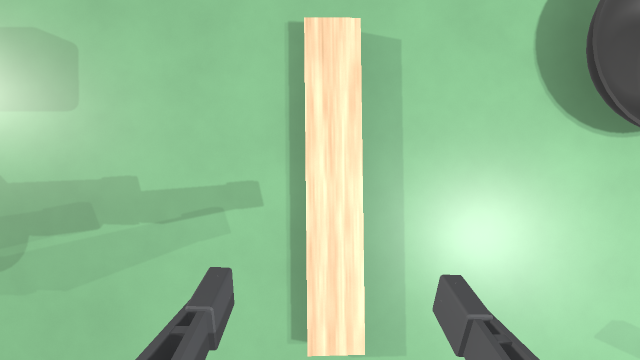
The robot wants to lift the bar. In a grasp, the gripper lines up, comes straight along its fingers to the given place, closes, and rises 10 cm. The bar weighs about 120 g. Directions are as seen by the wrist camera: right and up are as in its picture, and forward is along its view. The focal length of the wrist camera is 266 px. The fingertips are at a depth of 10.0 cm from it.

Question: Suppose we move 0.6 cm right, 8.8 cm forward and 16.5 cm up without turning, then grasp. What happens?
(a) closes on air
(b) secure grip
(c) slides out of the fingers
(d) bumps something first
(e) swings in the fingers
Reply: a

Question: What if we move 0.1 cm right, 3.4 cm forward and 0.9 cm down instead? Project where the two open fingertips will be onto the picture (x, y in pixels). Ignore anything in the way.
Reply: (257, 277) and (407, 282)

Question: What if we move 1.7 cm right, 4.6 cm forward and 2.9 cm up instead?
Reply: (291, 200) and (429, 205)

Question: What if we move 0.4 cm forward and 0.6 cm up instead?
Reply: (236, 267) and (431, 274)
